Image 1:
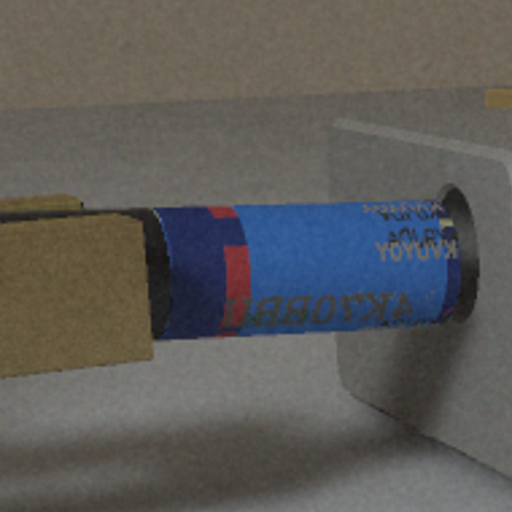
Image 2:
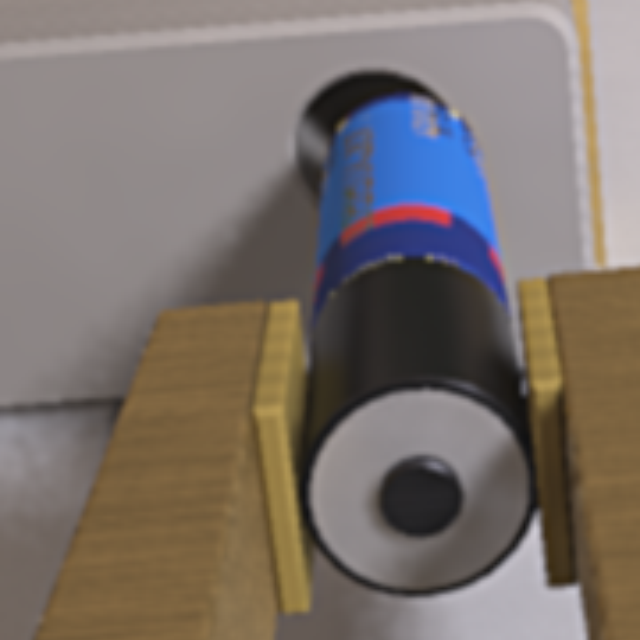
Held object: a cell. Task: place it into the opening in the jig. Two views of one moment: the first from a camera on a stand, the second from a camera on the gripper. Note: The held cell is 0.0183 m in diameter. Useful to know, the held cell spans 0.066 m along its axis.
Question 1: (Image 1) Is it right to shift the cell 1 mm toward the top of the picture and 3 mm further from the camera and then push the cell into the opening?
Not yet. Tilt the cell's back end 2° toward the bottom of the picture and 4° further from the camera, pivoting on its tip. Then make that move, and push it straight in.
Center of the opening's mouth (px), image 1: (453, 253)
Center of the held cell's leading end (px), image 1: (436, 263)
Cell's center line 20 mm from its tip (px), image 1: (308, 268)
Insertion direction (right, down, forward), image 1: [0.93, -0.13, 0.35]
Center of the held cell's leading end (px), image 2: (403, 169)
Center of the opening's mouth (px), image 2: (374, 150)
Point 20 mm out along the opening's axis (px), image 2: (362, 229)
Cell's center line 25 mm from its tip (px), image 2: (408, 262)
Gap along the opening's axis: 4 mm
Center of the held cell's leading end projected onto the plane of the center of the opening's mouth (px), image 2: (404, 154)
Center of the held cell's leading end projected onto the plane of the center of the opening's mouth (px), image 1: (462, 261)
